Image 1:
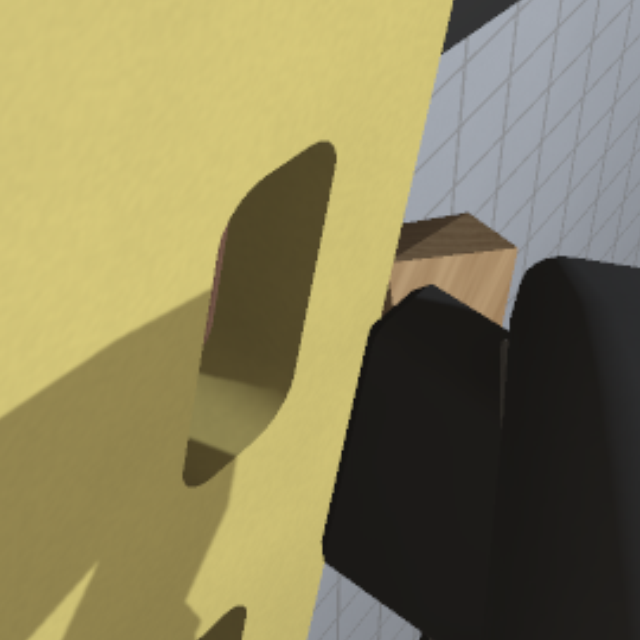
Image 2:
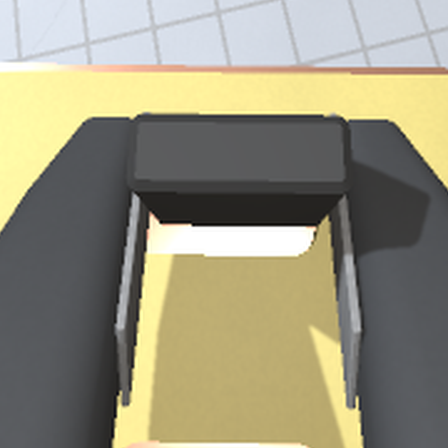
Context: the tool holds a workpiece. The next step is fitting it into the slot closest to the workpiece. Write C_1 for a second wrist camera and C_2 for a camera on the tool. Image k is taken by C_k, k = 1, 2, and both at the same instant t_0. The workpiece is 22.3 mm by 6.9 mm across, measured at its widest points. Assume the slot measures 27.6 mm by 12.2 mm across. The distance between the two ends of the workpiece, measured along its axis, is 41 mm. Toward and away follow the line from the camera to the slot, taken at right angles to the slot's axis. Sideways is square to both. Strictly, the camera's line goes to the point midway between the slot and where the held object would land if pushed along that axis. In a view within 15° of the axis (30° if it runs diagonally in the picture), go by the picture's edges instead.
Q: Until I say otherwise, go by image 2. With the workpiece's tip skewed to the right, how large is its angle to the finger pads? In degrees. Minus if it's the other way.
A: 0
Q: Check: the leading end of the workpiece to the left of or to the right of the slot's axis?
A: right
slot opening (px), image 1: (259, 319)
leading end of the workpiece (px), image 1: (366, 419)
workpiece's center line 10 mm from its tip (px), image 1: (489, 501)
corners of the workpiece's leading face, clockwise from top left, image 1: (369, 326), (415, 287), (364, 501), (320, 544)
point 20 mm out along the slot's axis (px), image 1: (500, 477)
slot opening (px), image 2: (222, 204)
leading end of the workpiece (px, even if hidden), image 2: (239, 196)
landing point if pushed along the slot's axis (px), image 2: (239, 204)
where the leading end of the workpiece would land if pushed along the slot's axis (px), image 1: (254, 345)
